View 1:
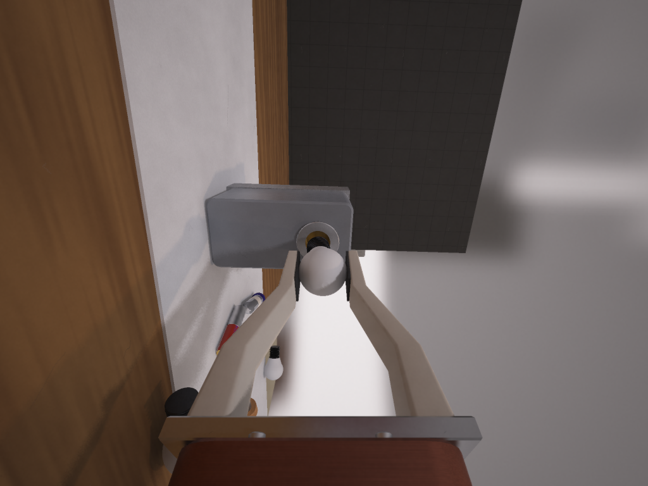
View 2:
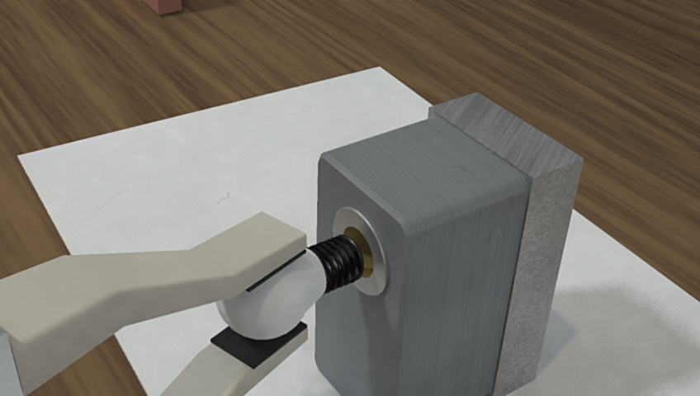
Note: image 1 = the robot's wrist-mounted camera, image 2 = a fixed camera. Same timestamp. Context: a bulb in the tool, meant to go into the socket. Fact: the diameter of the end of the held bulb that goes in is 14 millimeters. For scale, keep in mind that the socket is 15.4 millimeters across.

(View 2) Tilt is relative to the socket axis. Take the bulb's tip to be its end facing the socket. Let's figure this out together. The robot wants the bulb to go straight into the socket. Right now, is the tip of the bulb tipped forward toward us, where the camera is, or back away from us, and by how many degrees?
Back away from us, 9 degrees.
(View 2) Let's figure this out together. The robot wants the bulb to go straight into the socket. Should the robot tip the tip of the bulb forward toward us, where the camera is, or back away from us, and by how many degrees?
Forward toward us, 9 degrees.
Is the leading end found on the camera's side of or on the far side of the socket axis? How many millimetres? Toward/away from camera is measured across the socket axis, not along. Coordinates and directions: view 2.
0.8 mm to the camera's side
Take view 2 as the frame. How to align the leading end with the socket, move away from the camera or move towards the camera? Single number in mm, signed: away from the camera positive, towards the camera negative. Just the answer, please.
0.8
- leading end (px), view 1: [317, 246]
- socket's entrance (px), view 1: [317, 242]
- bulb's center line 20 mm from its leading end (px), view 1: [321, 262]
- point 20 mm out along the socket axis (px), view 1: [316, 254]
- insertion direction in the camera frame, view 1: [0.00, -0.34, 0.94]
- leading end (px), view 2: [348, 257]
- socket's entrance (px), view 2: [357, 252]
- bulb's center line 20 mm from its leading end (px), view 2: [292, 279]
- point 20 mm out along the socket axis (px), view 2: [297, 276]
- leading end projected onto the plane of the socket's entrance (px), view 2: [359, 253]
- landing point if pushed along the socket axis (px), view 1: [318, 244]
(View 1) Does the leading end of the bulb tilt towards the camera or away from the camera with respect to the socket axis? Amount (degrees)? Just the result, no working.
6° towards
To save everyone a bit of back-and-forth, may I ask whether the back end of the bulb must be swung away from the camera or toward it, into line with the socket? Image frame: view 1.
Toward
